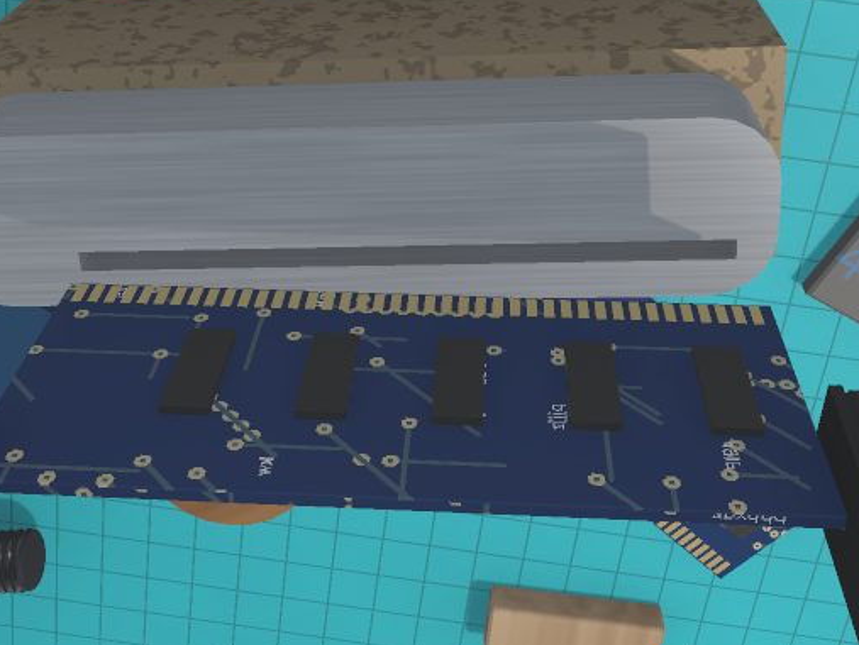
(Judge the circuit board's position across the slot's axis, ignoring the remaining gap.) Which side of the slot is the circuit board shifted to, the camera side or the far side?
The camera side, 0.7 mm.
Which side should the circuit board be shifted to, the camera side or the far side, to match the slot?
The far side, 0.7 mm.
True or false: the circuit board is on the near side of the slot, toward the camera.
True
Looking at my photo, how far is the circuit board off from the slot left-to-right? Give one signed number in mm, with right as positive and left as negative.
+2.5 mm
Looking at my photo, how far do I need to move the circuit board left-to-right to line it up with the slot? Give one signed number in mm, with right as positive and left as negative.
-2.5 mm
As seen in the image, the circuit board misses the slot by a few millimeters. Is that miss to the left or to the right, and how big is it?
To the right, 2.5 mm
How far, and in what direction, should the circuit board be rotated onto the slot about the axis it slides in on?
3 degrees counterclockwise
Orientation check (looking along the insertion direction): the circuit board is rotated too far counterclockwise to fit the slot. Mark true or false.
False
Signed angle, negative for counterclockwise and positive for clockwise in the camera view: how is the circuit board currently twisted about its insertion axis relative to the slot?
3°
